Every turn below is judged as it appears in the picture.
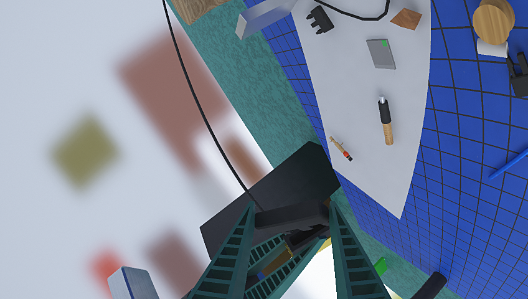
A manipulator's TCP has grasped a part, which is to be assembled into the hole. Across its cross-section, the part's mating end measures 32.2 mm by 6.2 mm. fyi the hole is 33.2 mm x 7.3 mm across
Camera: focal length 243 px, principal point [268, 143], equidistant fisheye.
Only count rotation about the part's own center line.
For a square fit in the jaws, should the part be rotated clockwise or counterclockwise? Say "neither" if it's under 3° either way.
Clockwise
